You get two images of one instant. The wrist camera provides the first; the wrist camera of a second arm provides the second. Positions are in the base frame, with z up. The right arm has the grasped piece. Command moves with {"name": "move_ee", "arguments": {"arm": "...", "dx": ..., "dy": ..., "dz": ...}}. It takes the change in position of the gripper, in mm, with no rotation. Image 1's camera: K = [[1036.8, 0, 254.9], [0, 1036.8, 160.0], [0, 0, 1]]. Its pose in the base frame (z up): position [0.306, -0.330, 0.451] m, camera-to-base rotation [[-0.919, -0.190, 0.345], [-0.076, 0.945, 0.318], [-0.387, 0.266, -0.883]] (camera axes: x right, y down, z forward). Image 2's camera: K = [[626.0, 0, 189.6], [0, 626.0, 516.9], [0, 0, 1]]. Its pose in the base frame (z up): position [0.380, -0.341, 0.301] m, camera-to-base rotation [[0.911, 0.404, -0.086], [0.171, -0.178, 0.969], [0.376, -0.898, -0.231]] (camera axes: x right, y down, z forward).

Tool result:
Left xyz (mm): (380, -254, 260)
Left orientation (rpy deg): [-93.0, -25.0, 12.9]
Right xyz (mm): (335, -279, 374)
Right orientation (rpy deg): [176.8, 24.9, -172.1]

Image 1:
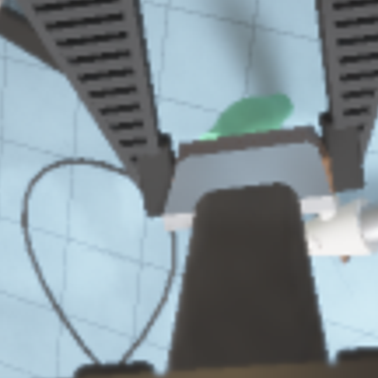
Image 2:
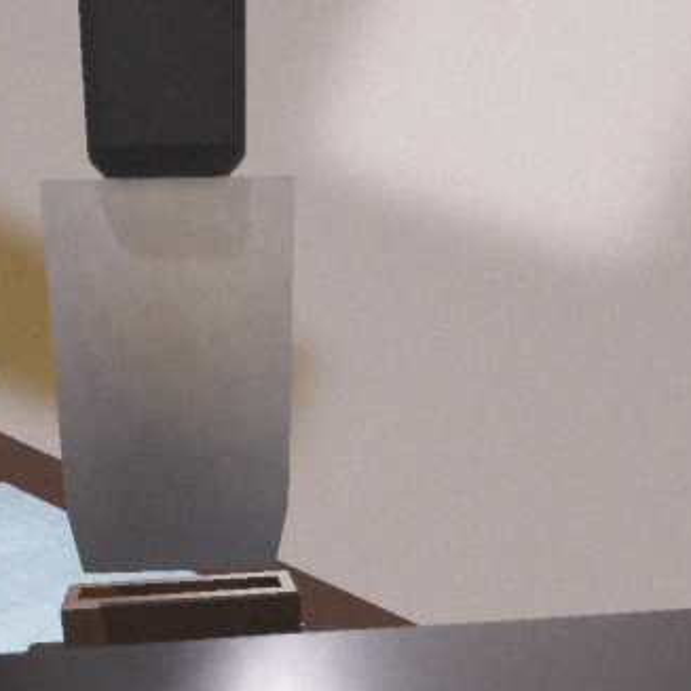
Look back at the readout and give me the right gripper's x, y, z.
(335, -279, 374)

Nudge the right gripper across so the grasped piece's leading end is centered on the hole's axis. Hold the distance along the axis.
{"name": "move_ee", "arguments": {"arm": "right", "dx": -2, "dy": 8, "dz": 0}}
